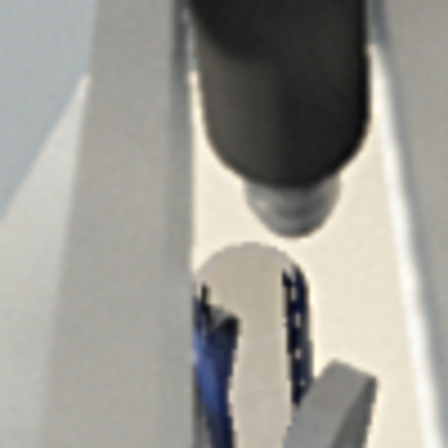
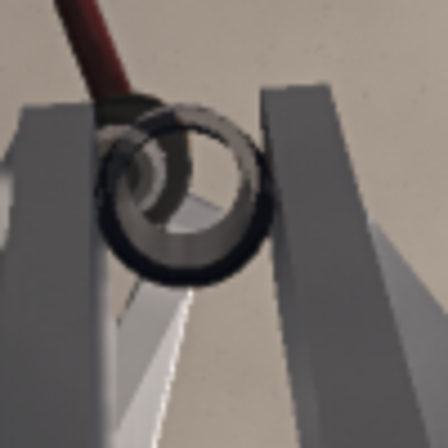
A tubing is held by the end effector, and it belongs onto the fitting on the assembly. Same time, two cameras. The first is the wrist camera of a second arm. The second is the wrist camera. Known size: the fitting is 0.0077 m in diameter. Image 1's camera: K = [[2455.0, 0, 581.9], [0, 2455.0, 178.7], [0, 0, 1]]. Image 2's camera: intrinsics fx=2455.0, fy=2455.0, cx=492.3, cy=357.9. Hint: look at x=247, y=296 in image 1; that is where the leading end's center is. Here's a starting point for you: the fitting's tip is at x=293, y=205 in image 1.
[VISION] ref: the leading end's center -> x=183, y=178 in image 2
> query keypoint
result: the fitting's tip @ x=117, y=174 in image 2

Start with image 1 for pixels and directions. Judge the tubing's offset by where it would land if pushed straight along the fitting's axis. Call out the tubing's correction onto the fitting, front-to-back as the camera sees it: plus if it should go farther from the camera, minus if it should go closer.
-3.0 mm
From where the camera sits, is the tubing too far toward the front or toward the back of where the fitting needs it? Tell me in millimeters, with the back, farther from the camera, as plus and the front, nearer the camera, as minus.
+3.0 mm
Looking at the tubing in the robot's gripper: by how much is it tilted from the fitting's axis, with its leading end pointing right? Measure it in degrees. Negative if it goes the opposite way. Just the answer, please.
0.0
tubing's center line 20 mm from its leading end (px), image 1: x=257, y=383
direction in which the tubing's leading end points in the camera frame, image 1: [0.07, -0.45, -0.89]
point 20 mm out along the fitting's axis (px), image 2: x=111, y=184
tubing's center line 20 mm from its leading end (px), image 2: x=184, y=190
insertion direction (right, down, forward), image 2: [-0.13, -0.11, 0.99]
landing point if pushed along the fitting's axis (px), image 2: x=182, y=166
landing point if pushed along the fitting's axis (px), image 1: x=233, y=176
